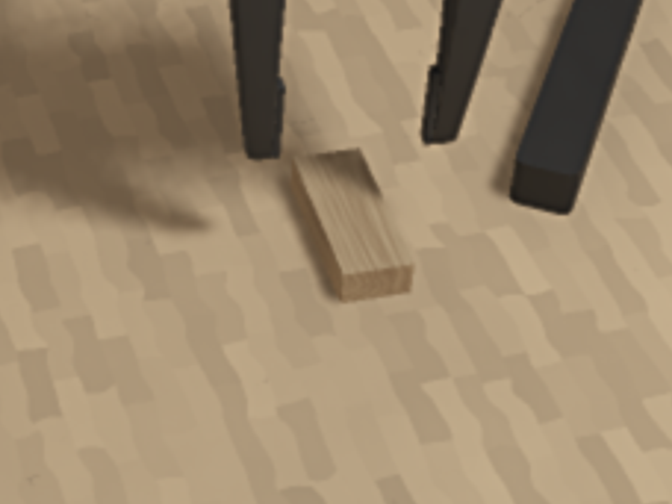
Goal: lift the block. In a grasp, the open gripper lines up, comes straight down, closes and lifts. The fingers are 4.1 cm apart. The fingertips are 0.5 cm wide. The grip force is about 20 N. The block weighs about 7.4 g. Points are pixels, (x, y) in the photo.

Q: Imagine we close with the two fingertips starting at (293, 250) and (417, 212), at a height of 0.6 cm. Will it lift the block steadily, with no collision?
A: Yes.
